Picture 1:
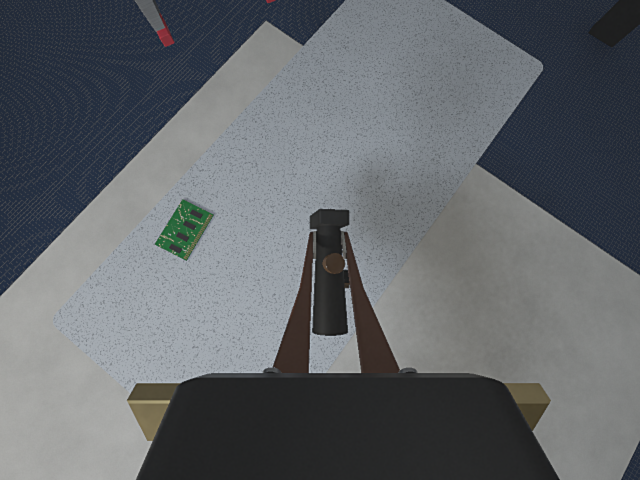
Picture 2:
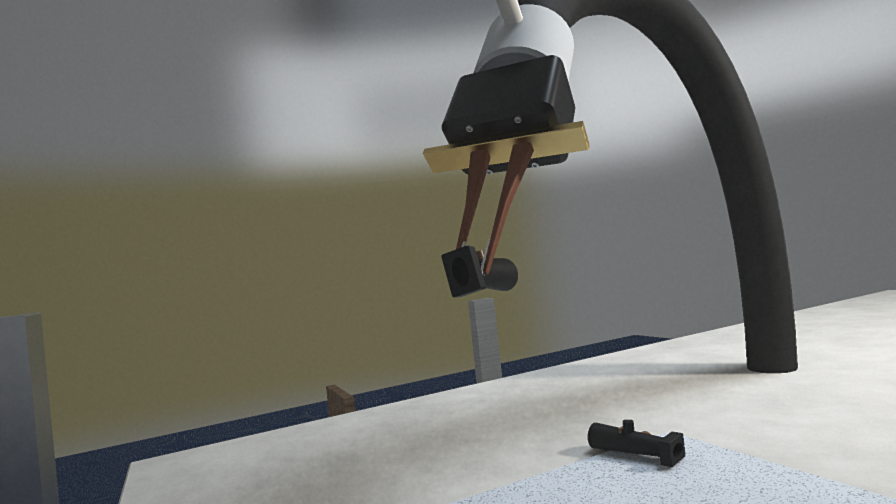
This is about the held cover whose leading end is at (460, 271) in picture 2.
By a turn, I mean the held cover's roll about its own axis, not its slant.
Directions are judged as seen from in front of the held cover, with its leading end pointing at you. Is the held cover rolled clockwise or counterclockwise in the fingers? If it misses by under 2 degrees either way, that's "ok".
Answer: Counterclockwise
